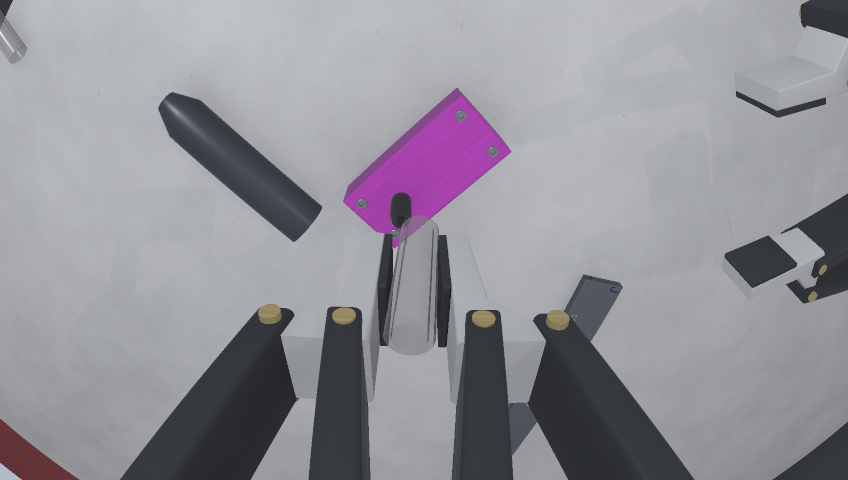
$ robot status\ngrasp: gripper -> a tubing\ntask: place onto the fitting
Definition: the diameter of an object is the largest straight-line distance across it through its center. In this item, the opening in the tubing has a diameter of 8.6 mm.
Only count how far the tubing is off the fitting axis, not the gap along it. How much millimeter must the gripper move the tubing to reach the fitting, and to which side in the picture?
6 mm to the left
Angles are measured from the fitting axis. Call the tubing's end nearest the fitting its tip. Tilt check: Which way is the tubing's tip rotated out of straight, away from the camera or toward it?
The tip is rotated 2° toward the camera.
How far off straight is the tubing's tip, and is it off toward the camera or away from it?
2°, toward the camera
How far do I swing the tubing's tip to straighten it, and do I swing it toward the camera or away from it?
2°, away from the camera
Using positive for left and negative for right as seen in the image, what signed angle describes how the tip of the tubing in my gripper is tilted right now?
-4°
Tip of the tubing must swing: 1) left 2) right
1
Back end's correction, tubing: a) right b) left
a
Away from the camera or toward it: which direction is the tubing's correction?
Away from the camera.
